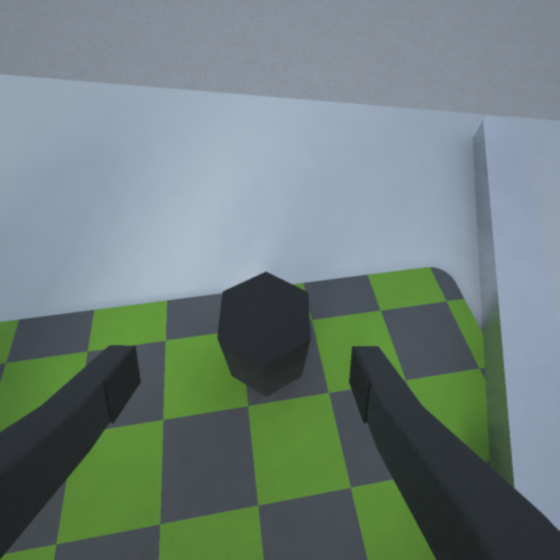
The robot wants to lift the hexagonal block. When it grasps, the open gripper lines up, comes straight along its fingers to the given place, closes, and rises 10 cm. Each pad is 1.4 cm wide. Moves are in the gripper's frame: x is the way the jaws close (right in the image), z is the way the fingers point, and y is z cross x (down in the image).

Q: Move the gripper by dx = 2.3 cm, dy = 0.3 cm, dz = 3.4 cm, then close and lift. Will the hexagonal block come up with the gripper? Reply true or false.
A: true

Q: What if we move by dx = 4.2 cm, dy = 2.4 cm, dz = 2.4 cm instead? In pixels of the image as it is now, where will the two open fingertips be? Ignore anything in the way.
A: (269, 381) and (433, 382)

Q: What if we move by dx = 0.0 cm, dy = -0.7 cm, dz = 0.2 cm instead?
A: (138, 341) and (350, 342)

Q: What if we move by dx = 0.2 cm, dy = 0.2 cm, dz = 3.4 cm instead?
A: (175, 323) and (336, 324)

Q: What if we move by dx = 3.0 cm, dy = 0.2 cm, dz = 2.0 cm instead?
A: (237, 339) and (415, 339)

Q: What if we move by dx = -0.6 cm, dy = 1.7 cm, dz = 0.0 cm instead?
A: (126, 408) and (328, 408)

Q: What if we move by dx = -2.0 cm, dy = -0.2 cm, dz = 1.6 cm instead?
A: (101, 337) and (288, 337)

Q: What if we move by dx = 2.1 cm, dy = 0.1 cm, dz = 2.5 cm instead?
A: (216, 332) and (388, 333)

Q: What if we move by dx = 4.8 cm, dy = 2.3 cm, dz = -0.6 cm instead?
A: (284, 436) and (491, 436)
